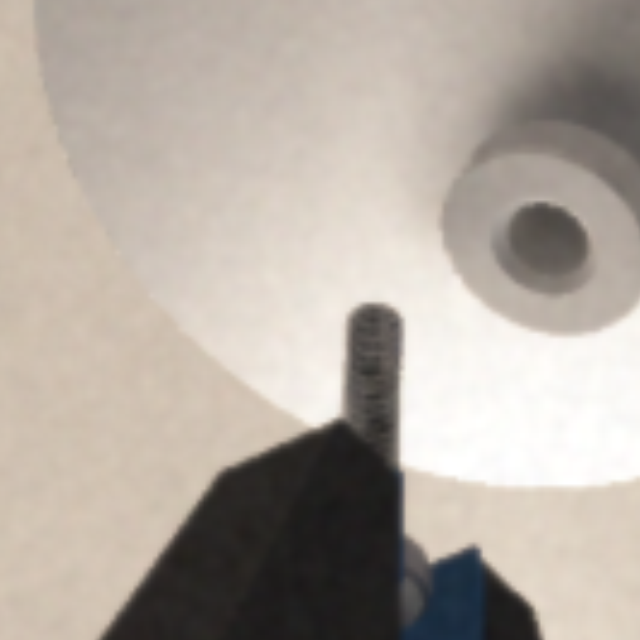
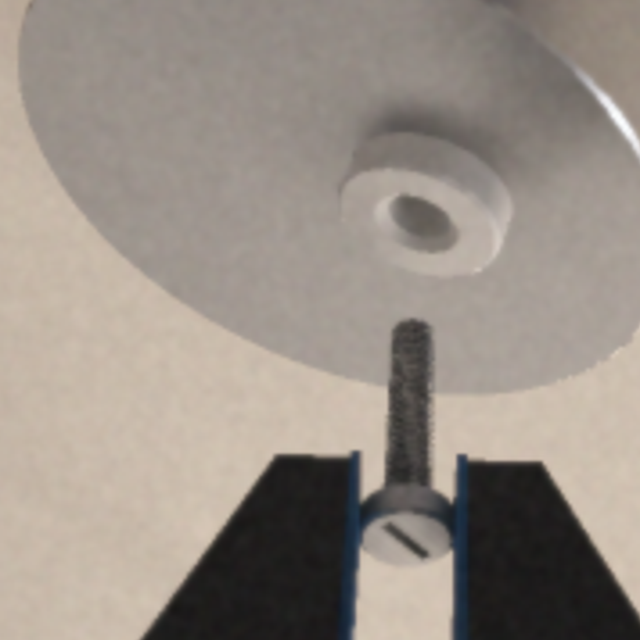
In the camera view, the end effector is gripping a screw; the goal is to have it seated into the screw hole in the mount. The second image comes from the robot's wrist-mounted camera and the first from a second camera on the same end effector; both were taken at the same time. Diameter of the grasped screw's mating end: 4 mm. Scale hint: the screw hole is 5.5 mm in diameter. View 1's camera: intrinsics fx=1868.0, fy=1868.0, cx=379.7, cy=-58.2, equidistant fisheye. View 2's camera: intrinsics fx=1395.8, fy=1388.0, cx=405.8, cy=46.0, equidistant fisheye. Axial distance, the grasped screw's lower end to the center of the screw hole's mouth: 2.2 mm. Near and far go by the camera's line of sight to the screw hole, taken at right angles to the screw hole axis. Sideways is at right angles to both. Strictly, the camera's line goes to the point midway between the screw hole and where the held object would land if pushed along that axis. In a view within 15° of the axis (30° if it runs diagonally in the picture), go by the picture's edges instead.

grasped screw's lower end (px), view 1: [374, 322]
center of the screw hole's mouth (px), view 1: [543, 246]
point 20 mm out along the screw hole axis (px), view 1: [432, 429]
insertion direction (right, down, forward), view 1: [0.38, -0.38, 0.84]
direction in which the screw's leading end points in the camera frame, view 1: [0.02, -0.51, 0.86]
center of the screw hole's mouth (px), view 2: [416, 224]
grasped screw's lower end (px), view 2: [413, 333]
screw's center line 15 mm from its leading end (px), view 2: [409, 455]
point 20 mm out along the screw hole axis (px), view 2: [332, 420]
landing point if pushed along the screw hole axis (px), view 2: [420, 313]
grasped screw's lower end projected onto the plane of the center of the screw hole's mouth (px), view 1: [387, 304]

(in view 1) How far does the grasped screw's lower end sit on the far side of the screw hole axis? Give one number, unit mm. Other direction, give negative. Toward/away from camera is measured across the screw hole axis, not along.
11.3

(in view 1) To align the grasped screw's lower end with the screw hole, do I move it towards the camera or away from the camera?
towards
